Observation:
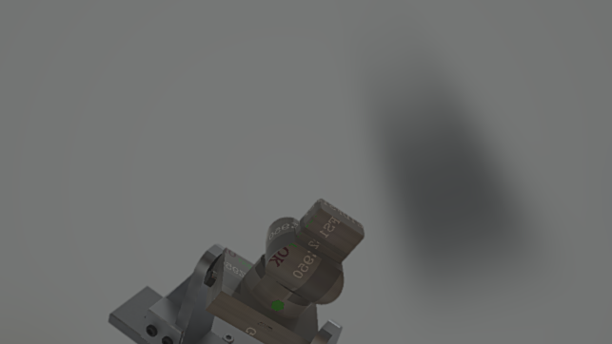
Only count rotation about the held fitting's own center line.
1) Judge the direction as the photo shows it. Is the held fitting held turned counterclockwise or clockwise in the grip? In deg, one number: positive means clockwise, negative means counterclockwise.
-32
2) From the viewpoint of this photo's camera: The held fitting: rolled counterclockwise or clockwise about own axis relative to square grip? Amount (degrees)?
counterclockwise, 32°
